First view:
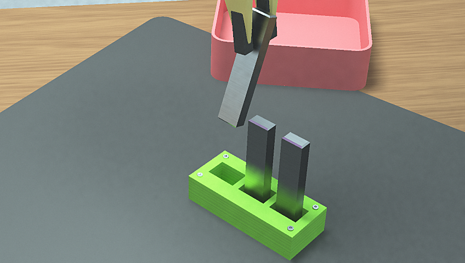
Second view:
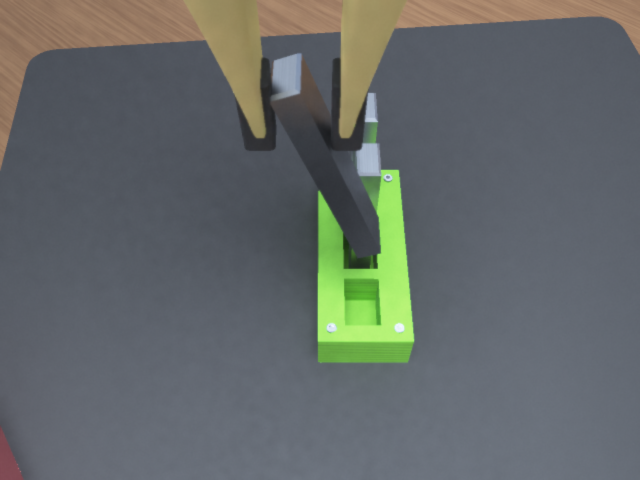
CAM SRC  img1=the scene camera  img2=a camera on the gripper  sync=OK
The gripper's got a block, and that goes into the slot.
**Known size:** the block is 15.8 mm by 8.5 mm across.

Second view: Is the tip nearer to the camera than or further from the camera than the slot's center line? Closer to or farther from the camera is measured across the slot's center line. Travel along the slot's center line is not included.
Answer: Further
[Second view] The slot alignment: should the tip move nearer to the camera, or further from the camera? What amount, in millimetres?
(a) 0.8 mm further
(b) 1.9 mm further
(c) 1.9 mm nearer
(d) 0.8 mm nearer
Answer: d
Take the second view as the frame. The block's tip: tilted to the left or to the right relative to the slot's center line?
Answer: Right
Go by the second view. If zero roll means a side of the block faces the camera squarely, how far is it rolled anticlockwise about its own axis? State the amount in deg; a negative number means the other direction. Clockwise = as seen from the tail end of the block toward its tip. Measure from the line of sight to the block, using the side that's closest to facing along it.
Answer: -19
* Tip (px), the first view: [230, 122]
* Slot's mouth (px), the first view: [227, 173]
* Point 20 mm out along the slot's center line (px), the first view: [228, 150]
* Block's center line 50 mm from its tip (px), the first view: [251, 52]
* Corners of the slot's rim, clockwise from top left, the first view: [208, 171], [222, 161], [246, 175], [232, 185]
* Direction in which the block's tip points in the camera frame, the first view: [-0.27, 0.89, 0.36]
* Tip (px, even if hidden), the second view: [369, 239]
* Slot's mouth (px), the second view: [362, 301]
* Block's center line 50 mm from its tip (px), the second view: [320, 145]
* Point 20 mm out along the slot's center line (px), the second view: [365, 276]
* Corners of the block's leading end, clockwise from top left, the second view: [359, 225], [377, 221], [379, 253], [361, 256]
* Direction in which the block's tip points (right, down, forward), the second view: [0.34, 0.55, 0.76]
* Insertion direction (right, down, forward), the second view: [0.00, 0.56, 0.83]
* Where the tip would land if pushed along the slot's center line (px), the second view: [362, 299]
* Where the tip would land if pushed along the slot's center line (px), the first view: [228, 174]
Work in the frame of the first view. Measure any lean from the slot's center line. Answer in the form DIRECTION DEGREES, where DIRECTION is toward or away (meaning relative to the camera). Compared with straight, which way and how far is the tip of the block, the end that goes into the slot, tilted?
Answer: toward 15
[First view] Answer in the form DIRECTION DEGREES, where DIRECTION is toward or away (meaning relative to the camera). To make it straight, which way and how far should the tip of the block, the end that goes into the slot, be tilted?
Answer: away 15
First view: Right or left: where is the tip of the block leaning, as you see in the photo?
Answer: left
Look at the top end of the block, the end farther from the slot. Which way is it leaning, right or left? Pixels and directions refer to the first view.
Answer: Right
